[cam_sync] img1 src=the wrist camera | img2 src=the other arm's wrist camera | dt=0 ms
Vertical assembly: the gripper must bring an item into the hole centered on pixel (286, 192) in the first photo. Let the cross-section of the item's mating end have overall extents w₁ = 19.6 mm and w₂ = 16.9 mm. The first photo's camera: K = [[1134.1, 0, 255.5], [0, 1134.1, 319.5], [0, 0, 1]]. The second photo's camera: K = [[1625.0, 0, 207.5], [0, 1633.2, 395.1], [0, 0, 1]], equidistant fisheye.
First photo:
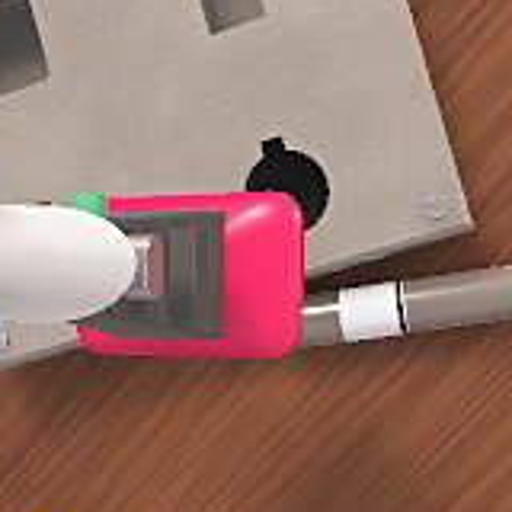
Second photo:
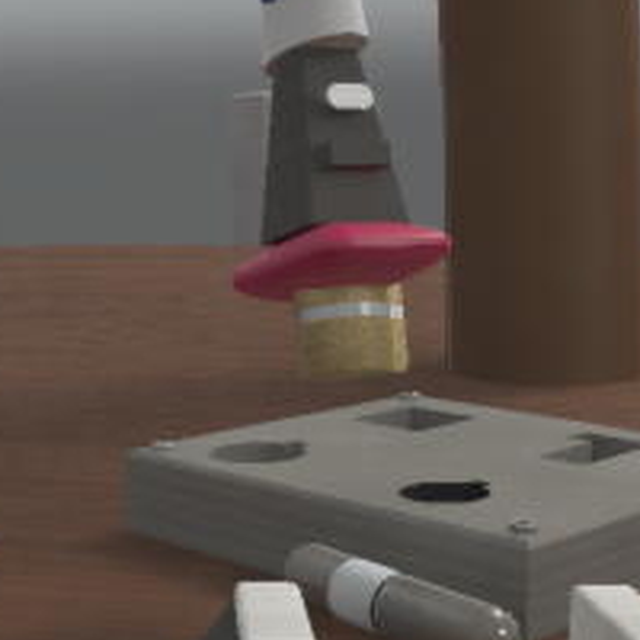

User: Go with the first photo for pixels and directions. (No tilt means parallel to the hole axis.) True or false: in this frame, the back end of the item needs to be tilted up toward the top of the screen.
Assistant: False

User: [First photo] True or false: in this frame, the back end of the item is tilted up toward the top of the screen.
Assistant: True

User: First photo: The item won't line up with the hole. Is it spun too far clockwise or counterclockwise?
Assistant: It's spun 17° too far clockwise.

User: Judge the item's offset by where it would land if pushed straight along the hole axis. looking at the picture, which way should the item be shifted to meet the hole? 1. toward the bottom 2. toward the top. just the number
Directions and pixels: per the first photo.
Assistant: 2

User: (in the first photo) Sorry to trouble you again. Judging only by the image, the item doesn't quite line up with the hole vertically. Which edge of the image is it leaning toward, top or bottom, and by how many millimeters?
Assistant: Bottom, 17 mm

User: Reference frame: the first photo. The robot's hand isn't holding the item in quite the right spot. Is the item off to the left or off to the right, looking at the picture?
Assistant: It's off to the left.

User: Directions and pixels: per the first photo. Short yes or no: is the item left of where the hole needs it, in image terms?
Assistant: Yes

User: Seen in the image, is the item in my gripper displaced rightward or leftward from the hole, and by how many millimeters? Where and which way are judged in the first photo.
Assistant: Leftward, 5 mm

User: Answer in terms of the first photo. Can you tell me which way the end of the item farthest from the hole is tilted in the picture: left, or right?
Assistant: Left

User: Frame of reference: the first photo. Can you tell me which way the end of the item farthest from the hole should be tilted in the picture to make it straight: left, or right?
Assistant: Right

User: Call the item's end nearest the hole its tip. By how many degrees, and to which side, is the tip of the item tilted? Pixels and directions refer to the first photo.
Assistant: 15° to the right
